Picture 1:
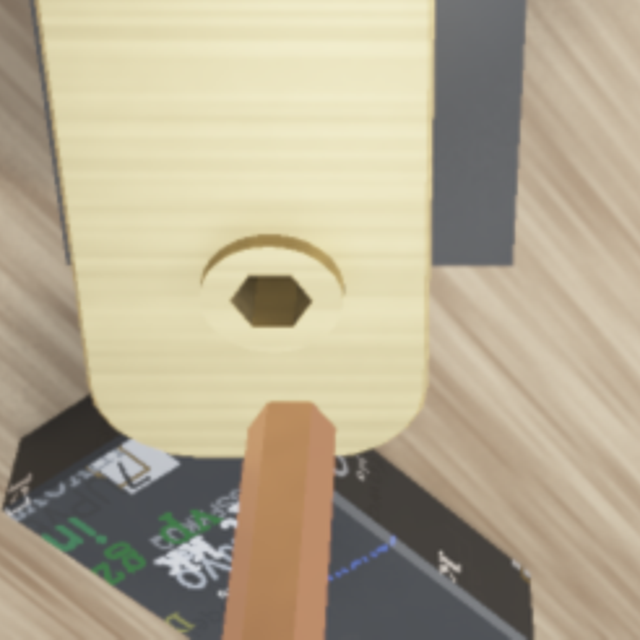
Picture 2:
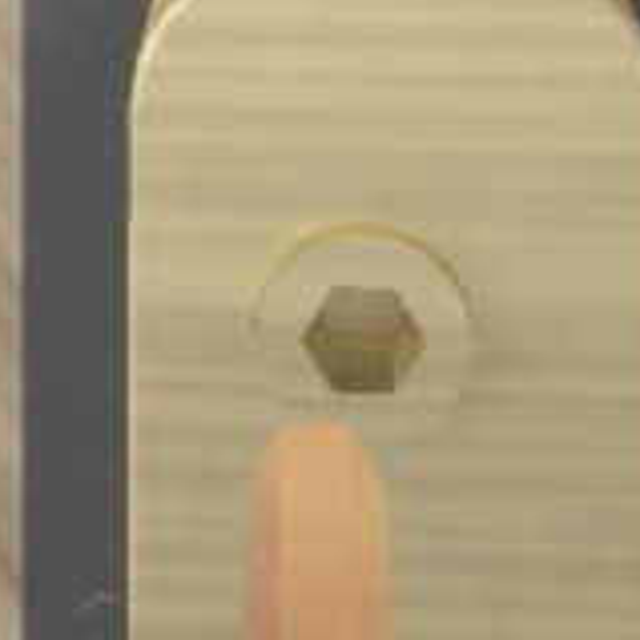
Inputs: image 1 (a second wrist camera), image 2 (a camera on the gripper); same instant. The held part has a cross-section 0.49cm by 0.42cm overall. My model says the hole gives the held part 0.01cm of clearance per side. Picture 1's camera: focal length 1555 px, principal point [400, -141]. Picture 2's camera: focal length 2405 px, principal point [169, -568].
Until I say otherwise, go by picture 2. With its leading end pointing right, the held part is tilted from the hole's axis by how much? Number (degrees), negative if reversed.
-1
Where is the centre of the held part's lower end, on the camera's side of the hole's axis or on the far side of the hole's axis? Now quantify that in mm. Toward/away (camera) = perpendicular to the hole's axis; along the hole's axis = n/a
far side, 0.8 mm
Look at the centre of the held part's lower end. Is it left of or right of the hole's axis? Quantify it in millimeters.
left, 1.9 mm
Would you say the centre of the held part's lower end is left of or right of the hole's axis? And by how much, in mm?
left, 1.9 mm
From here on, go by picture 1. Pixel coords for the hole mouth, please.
[271, 301]
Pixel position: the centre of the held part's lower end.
[292, 423]
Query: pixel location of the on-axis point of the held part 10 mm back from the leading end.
[277, 588]
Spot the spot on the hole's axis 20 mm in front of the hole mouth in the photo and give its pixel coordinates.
[241, 598]
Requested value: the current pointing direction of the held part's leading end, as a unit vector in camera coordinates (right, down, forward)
[0.01, -0.51, 0.86]
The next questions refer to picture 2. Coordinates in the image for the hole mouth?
[364, 340]
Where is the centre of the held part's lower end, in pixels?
[315, 478]
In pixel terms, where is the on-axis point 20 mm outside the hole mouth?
[374, 608]
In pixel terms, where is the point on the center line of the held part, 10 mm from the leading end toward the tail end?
[318, 625]
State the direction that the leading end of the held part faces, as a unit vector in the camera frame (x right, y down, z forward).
[0.05, -0.04, 1.00]
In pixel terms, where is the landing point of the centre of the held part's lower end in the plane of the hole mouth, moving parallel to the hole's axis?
[316, 358]
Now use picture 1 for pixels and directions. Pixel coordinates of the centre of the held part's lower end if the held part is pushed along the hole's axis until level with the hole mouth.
[302, 291]
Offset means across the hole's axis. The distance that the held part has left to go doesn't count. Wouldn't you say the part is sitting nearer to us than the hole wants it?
Yes
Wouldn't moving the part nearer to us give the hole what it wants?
No
